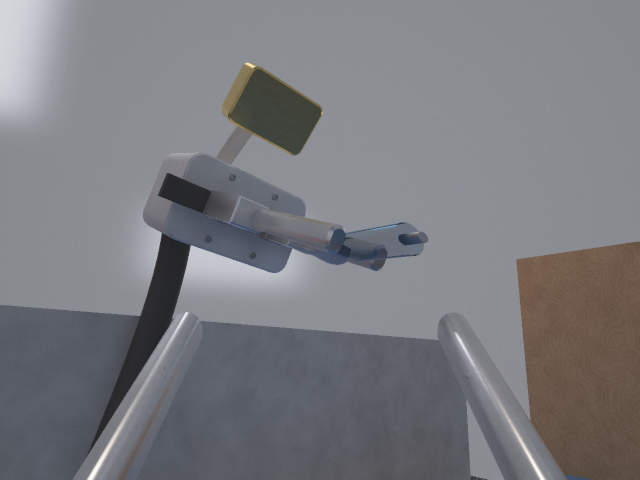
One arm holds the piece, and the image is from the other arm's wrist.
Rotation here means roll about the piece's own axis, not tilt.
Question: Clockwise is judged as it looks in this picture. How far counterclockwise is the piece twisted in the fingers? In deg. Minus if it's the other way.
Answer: -7
